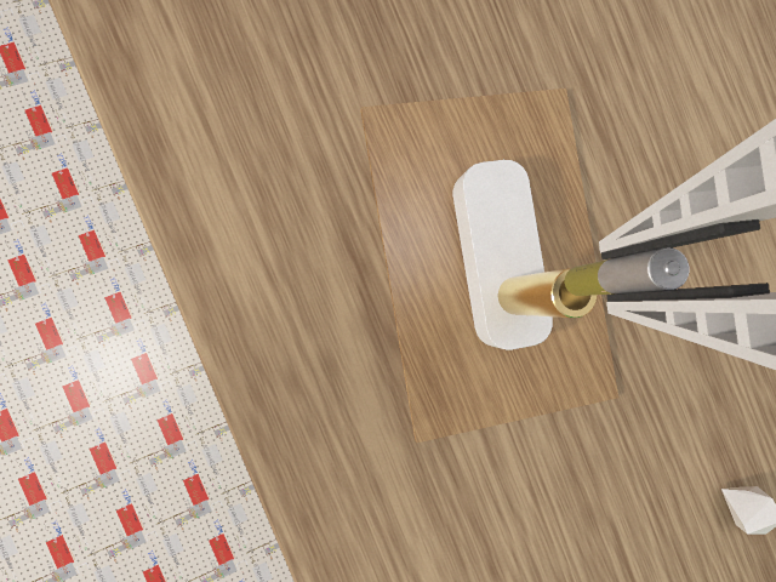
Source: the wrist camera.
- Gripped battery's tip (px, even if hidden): [578, 281]
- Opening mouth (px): [575, 292]
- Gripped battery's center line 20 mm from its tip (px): [612, 276]
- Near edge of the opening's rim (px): [559, 294]
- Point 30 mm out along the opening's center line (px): [634, 290]
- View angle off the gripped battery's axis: 27°
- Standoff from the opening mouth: 9.2 mm
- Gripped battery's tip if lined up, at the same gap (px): [590, 292]
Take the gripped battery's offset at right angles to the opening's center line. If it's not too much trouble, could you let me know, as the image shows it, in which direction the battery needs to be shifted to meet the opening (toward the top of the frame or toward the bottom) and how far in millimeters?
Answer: Toward the bottom of the frame, 4.2 mm
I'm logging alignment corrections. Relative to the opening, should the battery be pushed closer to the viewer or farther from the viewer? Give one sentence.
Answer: It should be pushed farther from the viewer.
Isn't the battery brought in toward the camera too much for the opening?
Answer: Yes
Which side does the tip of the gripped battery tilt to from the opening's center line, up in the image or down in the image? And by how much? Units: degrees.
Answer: 1° down
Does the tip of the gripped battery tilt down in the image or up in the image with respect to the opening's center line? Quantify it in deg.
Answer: 1° down
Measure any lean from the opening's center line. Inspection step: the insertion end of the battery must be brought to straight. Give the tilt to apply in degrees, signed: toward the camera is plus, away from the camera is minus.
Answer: 6°
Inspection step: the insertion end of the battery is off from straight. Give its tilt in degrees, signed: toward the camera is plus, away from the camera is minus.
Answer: -6°
